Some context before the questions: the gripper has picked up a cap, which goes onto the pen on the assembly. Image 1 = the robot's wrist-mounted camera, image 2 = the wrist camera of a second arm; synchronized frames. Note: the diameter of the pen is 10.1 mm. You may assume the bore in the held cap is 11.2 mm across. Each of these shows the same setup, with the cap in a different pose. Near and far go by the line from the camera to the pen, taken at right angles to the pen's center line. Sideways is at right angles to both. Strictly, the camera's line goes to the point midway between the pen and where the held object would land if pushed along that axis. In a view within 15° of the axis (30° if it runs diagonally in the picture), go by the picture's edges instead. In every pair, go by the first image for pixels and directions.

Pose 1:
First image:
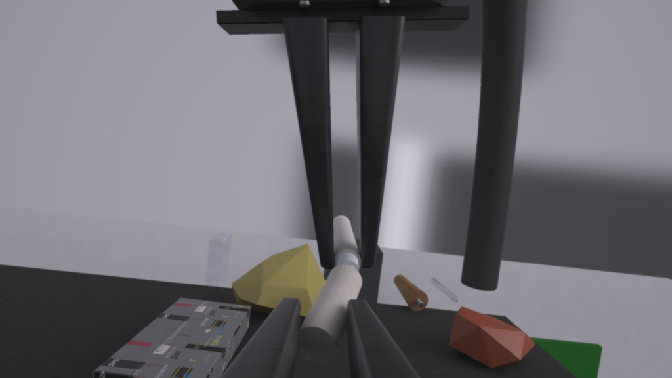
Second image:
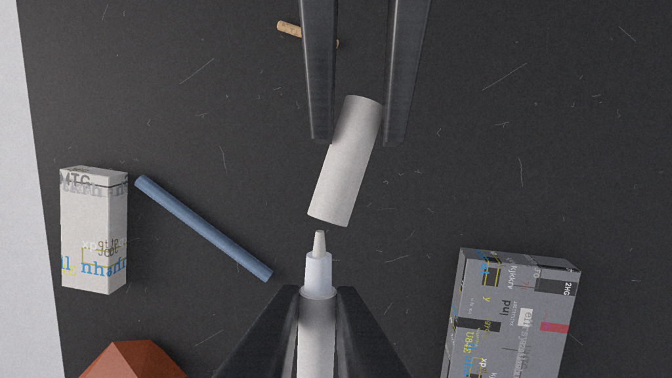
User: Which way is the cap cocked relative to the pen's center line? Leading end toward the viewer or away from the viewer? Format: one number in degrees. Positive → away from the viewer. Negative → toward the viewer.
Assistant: -9

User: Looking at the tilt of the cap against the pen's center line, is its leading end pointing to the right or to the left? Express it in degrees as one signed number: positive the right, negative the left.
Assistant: +18

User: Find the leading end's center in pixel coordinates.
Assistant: (345, 279)

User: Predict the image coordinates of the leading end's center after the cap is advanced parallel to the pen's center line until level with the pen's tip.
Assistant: (345, 276)

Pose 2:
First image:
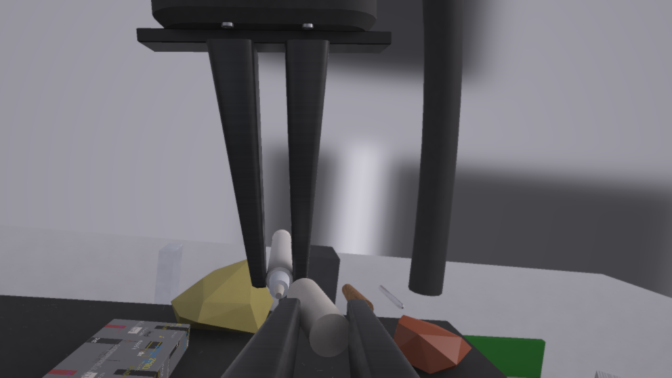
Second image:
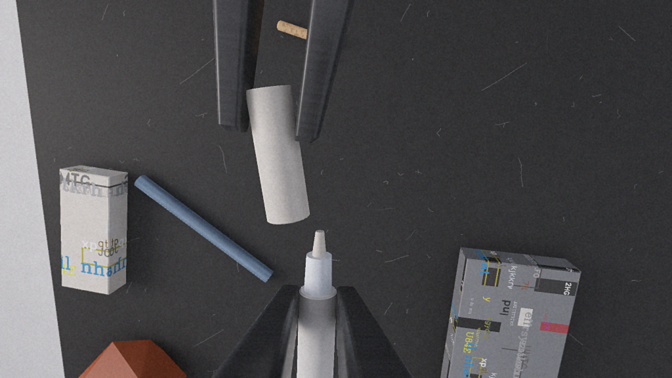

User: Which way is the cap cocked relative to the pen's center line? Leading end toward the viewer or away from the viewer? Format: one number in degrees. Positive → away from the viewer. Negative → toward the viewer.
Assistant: +1

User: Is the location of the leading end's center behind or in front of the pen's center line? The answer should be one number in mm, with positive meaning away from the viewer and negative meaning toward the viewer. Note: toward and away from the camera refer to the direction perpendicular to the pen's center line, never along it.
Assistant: -1.7

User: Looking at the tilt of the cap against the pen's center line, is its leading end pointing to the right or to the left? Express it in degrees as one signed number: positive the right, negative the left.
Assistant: -10

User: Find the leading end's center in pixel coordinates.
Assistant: (303, 294)

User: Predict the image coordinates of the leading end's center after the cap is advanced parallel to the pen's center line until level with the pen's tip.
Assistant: (302, 290)

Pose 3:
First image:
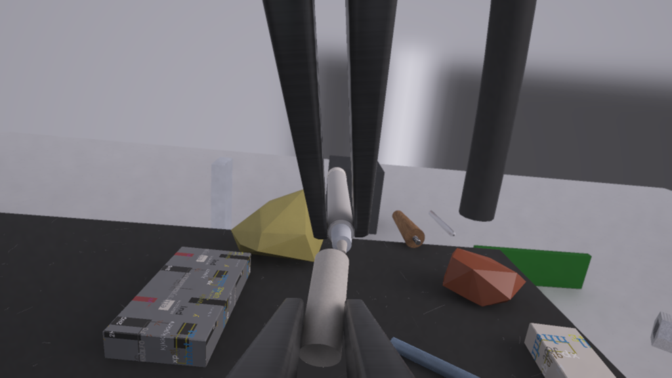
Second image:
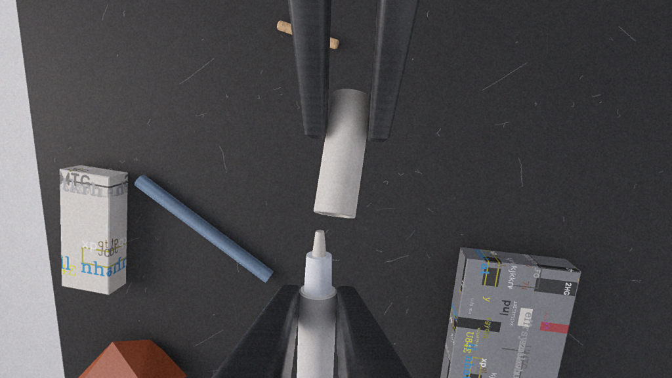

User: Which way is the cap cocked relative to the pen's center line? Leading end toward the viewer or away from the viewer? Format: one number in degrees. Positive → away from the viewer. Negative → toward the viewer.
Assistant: -19

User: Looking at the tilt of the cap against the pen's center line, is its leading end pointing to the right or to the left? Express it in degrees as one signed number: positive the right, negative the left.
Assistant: +7

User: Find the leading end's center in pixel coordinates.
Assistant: (331, 260)

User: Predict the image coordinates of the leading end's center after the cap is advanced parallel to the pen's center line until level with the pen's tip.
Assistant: (331, 253)

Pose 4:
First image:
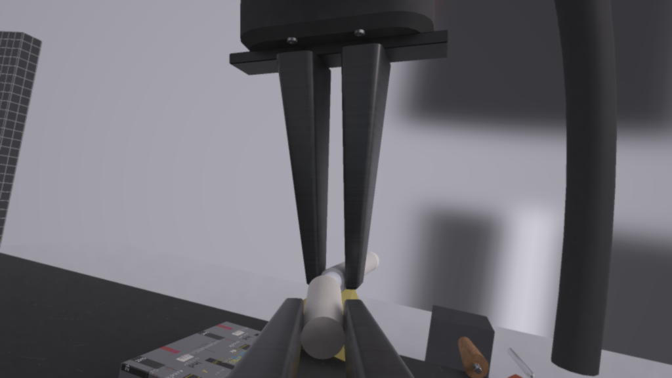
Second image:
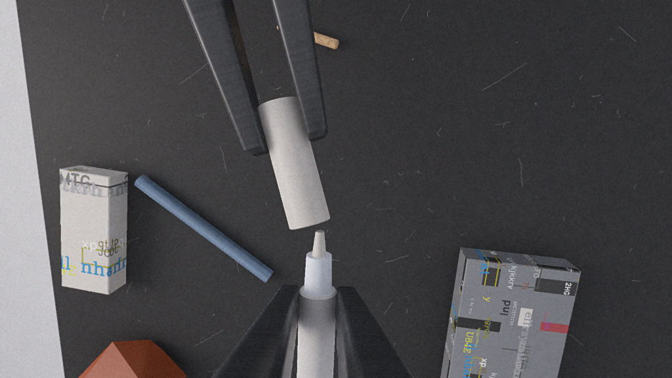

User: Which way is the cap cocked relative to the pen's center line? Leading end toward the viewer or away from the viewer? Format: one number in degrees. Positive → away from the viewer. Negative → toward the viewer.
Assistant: +10

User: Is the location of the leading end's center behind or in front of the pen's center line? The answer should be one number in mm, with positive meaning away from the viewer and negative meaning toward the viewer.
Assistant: -2.8

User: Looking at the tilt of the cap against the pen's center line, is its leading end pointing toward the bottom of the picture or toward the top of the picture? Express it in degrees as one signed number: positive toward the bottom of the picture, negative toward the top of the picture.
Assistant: -17

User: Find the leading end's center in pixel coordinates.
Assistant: (324, 291)

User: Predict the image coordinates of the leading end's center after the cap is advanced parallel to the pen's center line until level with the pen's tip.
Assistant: (325, 290)

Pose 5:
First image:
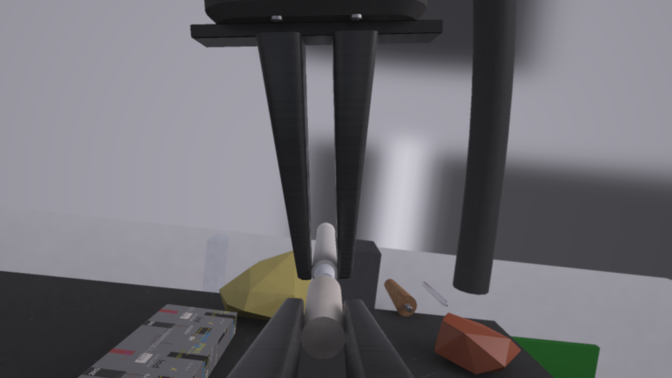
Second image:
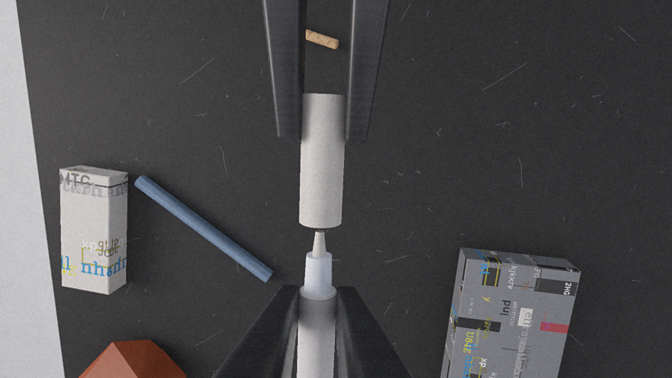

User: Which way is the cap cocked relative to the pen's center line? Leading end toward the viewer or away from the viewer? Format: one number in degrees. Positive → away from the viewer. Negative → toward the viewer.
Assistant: 0

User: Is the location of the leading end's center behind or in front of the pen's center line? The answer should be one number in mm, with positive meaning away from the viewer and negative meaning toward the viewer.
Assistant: 0.0

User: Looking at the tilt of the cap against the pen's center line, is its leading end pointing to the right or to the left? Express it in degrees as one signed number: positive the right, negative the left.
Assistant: 0

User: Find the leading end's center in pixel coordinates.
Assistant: (324, 291)

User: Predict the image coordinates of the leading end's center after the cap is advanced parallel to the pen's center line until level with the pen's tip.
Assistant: (324, 288)

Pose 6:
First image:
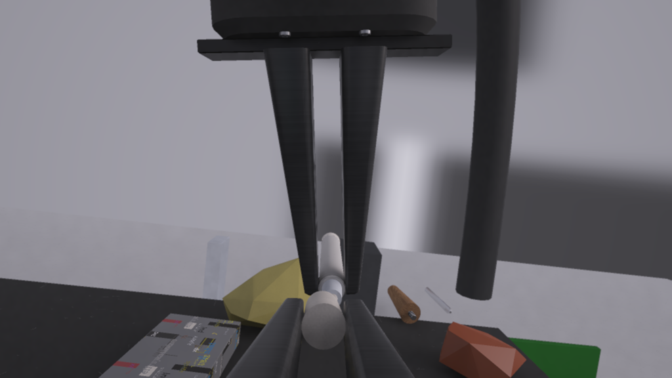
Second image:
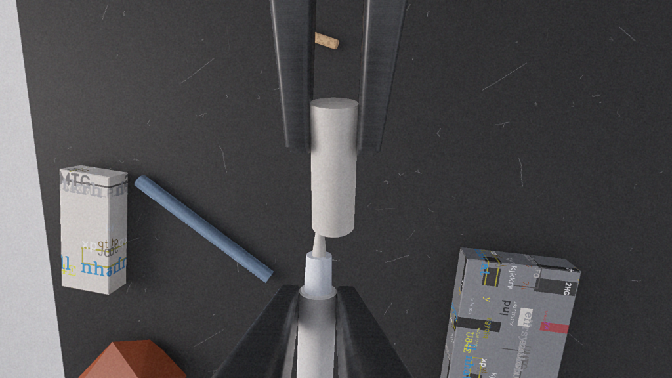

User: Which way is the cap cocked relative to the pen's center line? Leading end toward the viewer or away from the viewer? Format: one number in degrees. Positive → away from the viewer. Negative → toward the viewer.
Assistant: +15

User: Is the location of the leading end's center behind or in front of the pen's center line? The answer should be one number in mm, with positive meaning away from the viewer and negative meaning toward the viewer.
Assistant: 0.0

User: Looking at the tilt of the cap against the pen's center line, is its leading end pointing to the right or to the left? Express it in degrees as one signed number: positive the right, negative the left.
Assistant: -2

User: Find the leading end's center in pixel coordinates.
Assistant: (322, 307)

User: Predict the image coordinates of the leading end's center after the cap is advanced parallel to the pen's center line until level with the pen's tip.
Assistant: (322, 306)
